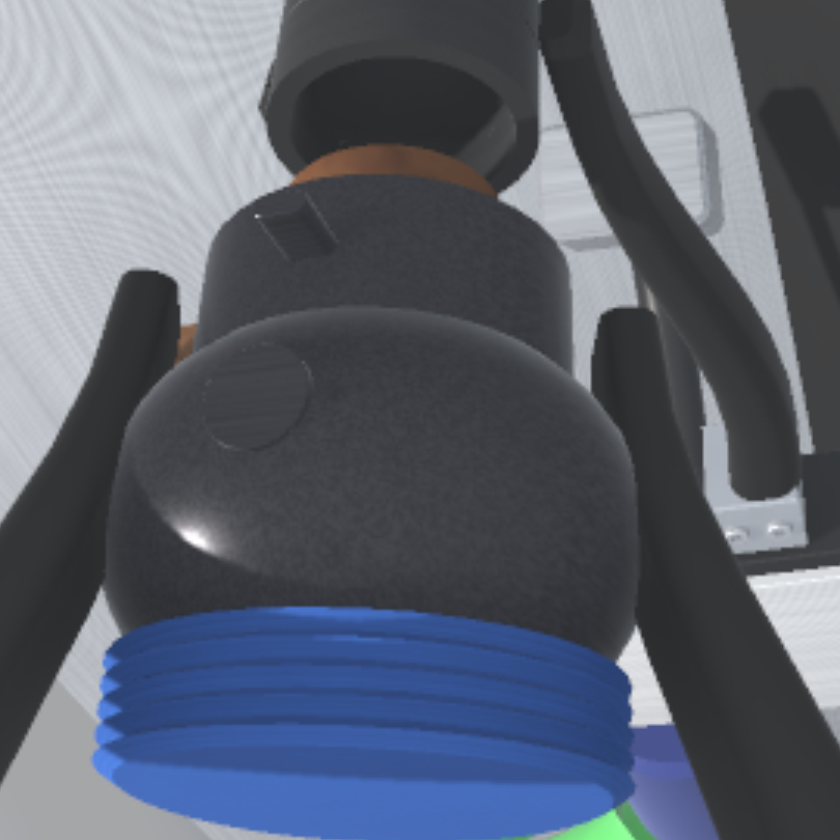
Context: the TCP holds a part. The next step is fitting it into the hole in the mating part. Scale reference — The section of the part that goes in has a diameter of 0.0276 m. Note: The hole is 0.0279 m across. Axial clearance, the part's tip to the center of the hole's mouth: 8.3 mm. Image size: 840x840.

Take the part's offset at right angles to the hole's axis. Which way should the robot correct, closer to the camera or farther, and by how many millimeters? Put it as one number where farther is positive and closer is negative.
-4.9 mm

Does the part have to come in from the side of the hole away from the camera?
Yes

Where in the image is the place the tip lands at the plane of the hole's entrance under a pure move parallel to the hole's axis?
x=397, y=158

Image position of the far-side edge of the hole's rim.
x=396, y=201

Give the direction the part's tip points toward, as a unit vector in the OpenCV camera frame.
[0.00, -0.81, 0.59]

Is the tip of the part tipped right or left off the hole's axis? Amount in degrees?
left, 1 deg

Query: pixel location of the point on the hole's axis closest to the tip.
x=397, y=188

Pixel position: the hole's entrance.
x=402, y=134

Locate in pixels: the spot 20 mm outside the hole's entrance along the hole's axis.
x=391, y=271

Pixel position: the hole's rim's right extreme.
x=515, y=143

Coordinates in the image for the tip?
x=392, y=212
